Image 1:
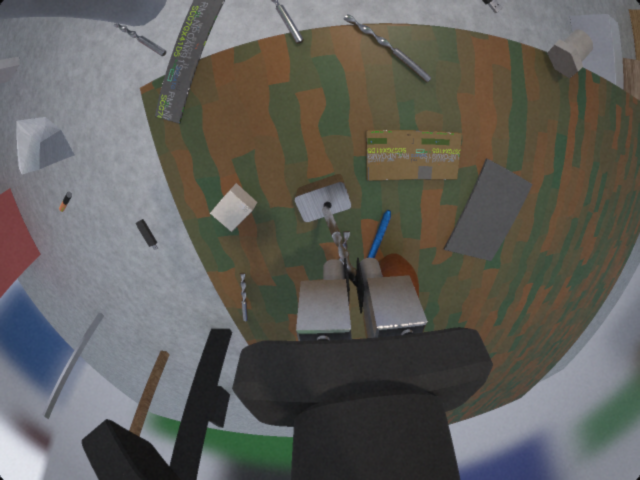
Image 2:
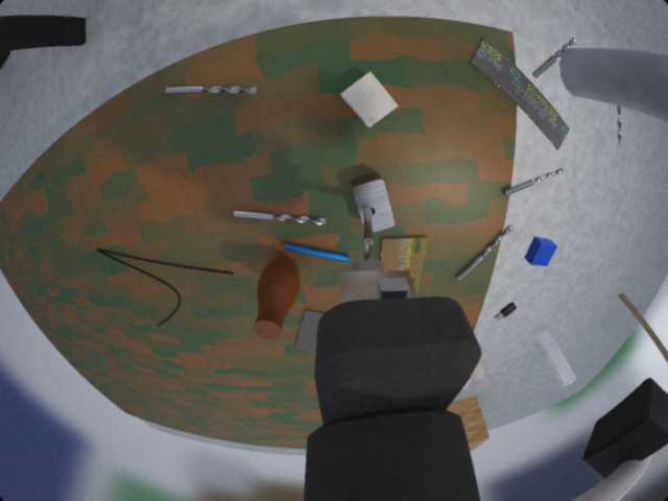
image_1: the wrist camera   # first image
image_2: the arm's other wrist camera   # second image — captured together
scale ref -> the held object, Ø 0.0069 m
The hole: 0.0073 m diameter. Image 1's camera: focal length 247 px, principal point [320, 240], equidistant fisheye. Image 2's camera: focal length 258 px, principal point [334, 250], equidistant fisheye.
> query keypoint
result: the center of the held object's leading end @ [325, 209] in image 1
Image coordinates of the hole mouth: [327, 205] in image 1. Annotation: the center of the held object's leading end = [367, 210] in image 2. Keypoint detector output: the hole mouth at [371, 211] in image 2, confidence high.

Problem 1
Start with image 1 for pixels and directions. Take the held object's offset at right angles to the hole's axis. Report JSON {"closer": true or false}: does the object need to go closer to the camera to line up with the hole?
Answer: {"closer": true}
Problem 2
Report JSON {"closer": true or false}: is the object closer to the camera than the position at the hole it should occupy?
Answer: {"closer": false}
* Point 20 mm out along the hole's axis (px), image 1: [328, 215]
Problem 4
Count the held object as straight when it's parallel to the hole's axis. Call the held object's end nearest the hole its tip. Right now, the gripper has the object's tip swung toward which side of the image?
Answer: Left
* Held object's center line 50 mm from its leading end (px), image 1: [340, 244]
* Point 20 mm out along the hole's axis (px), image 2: [374, 222]
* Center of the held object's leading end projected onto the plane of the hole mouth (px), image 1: [325, 208]
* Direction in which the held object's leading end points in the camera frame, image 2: [0.08, -0.69, 0.72]
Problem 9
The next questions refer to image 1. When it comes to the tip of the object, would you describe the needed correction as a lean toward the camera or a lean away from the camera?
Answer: Away
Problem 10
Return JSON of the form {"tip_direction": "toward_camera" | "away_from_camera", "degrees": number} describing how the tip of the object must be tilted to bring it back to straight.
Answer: {"tip_direction": "away_from_camera", "degrees": 5}
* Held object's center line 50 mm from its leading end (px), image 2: [368, 253]
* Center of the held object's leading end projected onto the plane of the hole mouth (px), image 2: [367, 209]
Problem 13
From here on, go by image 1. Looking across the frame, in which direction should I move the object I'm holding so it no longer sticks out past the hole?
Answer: To the right.
